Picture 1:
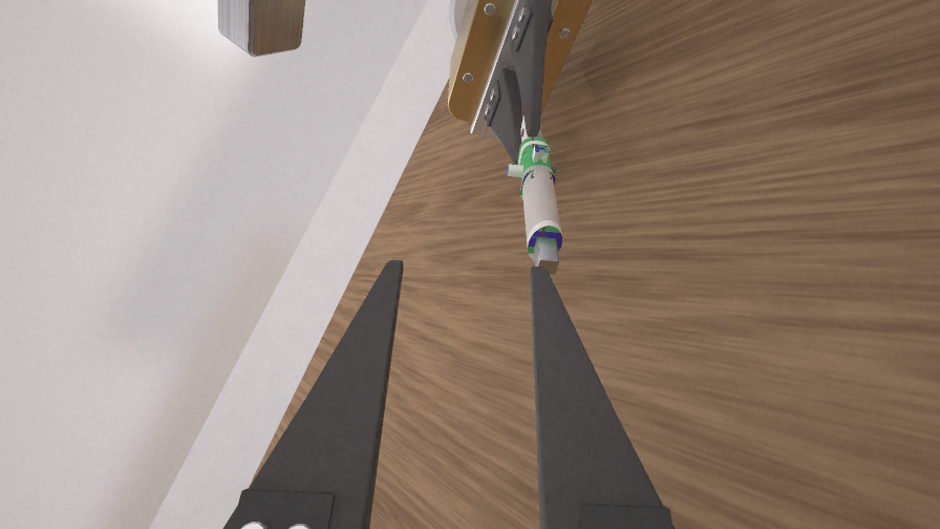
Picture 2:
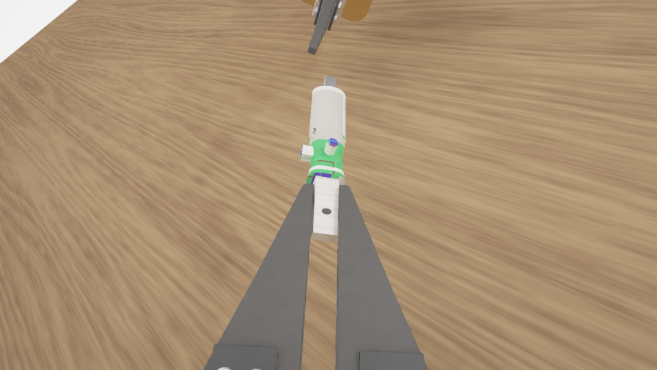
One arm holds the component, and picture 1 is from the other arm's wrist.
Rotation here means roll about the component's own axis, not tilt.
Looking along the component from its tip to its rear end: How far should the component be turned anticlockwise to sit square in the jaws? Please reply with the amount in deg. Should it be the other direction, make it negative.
-11.9

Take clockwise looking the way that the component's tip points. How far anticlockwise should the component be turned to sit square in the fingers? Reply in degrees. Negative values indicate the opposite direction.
11.9

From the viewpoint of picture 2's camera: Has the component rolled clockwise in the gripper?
yes

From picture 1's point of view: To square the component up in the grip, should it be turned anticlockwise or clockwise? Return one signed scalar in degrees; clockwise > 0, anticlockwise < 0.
11.9
